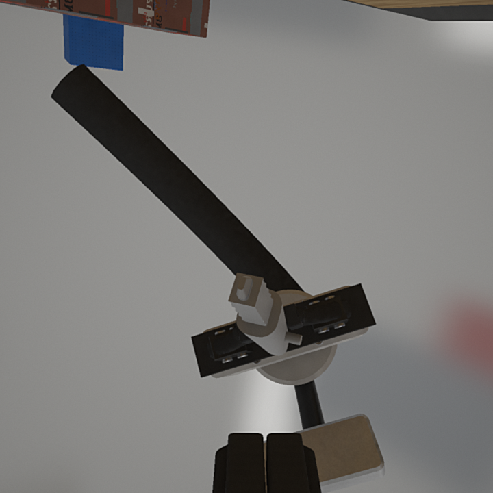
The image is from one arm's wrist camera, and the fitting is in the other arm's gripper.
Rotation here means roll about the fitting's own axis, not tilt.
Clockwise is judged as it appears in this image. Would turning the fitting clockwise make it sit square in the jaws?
No
